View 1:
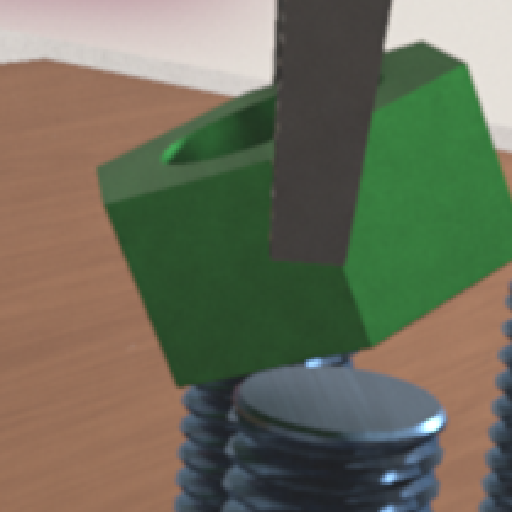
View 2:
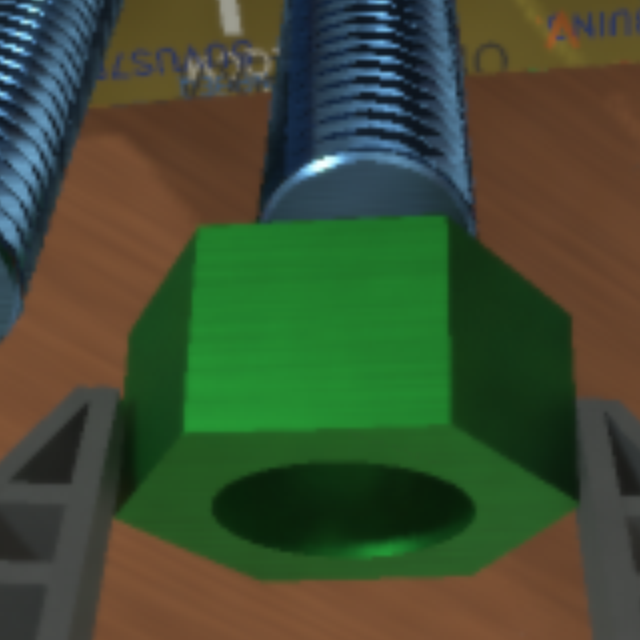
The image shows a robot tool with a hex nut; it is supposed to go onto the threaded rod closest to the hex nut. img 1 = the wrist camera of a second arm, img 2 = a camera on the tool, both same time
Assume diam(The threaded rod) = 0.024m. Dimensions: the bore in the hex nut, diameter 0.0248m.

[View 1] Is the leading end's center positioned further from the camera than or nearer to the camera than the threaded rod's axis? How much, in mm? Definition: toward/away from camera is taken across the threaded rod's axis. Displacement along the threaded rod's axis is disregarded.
further, 1.8 mm
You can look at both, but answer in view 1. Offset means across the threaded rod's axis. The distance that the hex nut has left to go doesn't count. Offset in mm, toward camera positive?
-1.8 mm
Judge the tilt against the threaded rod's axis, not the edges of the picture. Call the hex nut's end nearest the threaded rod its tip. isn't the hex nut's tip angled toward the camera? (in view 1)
no
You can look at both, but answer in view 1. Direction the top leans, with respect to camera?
Toward the camera.
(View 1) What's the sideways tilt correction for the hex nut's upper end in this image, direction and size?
Right, 24.7°
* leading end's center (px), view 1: [336, 295]
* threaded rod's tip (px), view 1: [340, 397]
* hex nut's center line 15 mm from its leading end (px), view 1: [289, 165]
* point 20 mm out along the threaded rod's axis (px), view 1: [358, 216]
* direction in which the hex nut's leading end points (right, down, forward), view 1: [0.34, 0.89, 0.30]
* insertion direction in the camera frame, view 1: [-0.08, 0.95, 0.31]
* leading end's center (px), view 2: [346, 321]
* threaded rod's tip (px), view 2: [366, 250]
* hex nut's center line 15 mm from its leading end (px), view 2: [344, 460]
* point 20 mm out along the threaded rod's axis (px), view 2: [365, 369]
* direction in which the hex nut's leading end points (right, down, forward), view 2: [-0.02, -0.87, 0.50]
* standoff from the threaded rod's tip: 10.7 mm
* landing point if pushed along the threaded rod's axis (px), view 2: [348, 259]
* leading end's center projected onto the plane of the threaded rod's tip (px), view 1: [327, 390]
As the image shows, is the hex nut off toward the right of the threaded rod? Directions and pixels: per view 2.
No
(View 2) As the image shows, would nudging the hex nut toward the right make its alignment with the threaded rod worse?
No
